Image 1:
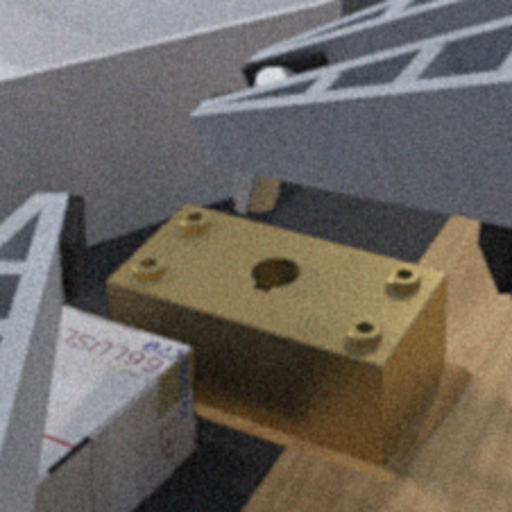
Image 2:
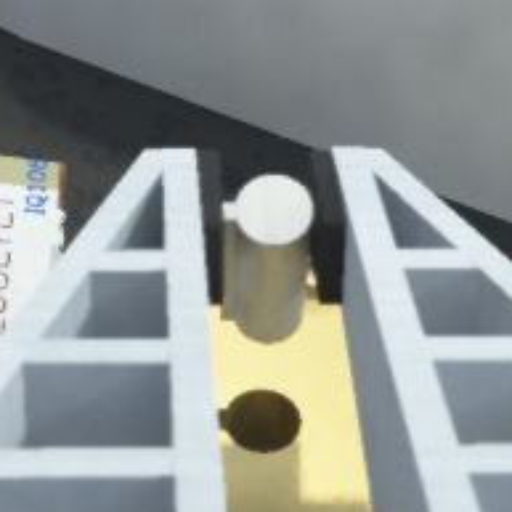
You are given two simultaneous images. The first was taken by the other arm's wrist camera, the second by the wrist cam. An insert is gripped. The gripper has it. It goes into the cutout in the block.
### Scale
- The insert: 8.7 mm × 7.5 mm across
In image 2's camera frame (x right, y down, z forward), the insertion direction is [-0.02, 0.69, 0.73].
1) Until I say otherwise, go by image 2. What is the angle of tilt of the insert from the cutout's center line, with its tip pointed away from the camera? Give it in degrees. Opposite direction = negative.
16
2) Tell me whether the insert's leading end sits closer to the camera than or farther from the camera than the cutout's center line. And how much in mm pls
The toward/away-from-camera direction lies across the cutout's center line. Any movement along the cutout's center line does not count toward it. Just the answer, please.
farther, 3 mm
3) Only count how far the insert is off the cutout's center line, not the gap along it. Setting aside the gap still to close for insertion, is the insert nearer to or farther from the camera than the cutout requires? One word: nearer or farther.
farther
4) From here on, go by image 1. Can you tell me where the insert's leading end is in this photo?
(253, 196)
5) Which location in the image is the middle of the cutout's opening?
(275, 272)
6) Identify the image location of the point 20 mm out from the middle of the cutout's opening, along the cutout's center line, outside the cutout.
(268, 174)
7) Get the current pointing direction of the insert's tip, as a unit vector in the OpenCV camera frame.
[-0.16, 0.72, 0.68]
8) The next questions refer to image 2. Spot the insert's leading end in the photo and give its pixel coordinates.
(267, 311)
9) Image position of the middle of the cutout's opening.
(262, 420)
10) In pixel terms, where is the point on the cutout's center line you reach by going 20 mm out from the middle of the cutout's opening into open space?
(271, 303)
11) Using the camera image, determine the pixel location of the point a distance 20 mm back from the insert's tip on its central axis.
(272, 230)
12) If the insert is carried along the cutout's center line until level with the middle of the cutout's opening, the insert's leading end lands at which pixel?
(261, 396)
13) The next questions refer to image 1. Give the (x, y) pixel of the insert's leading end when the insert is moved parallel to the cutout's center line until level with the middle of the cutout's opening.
(259, 267)
